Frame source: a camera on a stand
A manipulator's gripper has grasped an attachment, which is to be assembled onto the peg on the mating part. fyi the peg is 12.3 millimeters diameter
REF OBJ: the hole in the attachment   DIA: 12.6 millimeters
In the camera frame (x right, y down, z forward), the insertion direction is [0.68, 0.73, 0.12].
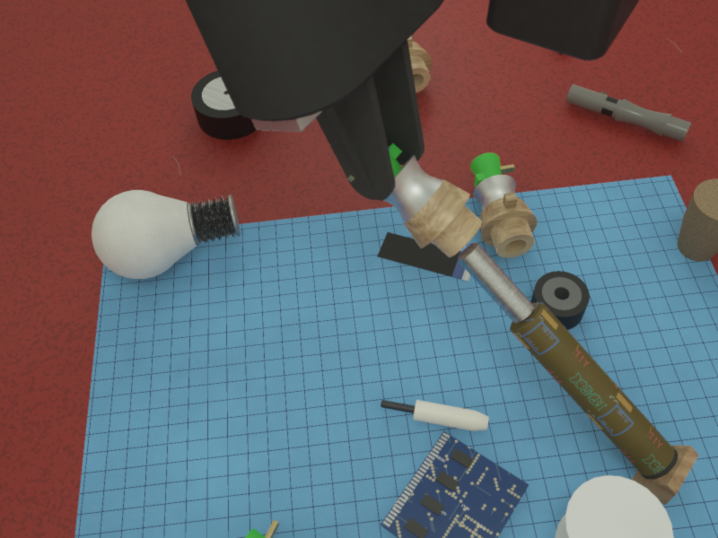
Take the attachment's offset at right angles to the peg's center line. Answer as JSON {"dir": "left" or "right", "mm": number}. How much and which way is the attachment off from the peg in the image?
{"dir": "right", "mm": 3.1}
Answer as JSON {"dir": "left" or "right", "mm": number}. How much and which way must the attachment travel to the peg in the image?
{"dir": "left", "mm": 3.1}
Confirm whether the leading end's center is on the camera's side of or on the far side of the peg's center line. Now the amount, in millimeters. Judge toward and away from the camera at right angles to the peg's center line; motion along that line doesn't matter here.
Unclear from this view: probably between 0.0 mm and 10.0 mm to the far side. A closer look or another angle would help.
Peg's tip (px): (466, 250)
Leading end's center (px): (465, 239)
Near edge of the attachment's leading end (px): (468, 242)
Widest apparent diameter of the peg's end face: 22 px
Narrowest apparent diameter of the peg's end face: 4 px
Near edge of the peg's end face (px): (467, 251)
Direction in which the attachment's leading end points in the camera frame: [0.75, 0.65, 0.09]
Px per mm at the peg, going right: 2.2
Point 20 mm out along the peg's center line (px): (437, 218)
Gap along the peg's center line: 3.6 mm
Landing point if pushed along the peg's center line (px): (470, 245)
